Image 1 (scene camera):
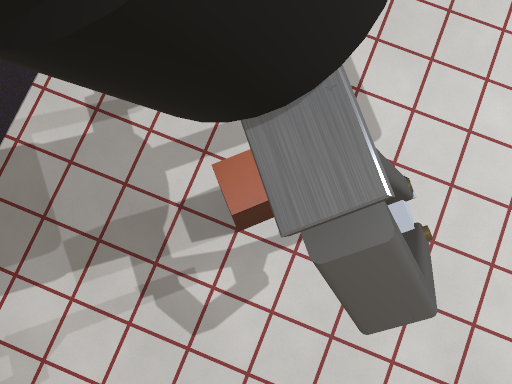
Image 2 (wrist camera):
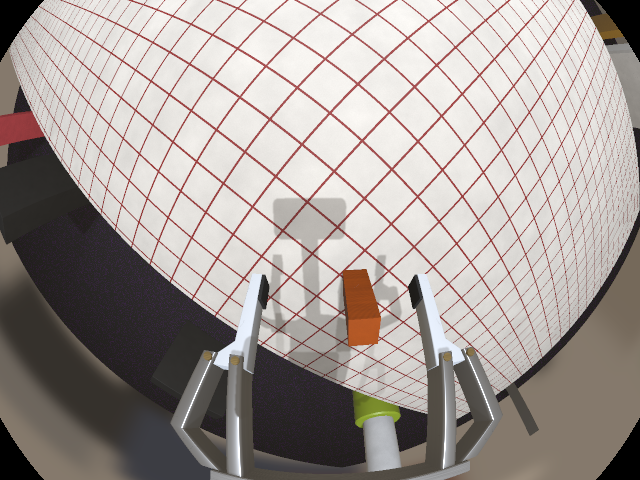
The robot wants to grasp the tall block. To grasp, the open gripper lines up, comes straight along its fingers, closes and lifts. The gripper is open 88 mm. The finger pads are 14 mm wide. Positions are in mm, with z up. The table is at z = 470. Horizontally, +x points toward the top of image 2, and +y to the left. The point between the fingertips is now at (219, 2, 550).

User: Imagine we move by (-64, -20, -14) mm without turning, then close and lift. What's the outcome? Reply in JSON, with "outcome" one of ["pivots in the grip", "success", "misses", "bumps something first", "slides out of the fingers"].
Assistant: {"outcome": "success"}

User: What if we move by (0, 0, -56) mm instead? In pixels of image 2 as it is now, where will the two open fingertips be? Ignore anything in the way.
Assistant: (283, 243) and (389, 244)

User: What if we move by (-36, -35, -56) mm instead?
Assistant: (324, 280) and (418, 279)
